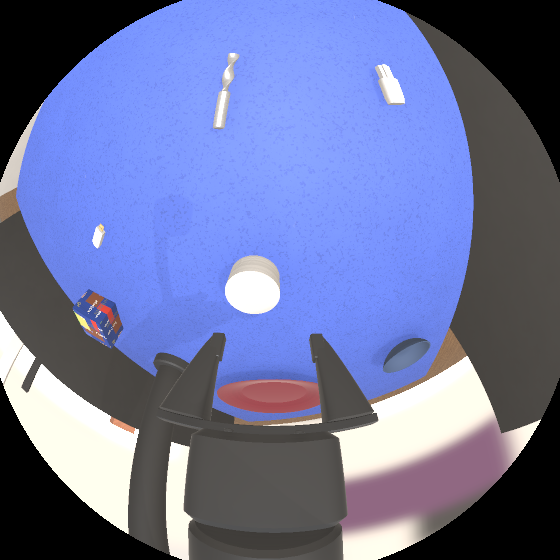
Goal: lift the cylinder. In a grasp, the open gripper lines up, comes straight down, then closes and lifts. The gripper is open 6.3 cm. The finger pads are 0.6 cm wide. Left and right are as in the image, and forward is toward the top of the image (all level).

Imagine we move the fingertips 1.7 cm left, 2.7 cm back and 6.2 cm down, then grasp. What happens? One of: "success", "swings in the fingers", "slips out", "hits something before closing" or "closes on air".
slips out

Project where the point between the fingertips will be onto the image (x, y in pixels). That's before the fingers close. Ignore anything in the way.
(254, 307)

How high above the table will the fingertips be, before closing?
1.6 cm

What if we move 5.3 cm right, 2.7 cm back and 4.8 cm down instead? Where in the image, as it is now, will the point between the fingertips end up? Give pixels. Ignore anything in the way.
(320, 314)

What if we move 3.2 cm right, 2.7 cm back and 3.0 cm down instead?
(302, 328)

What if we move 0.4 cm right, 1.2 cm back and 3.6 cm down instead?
(273, 314)

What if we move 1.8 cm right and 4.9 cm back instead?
(288, 367)

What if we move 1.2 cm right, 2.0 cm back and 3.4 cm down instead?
(281, 322)

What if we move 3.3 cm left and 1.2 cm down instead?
(226, 325)

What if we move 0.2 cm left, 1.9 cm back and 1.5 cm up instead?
(265, 366)

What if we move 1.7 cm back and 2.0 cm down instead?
(268, 331)
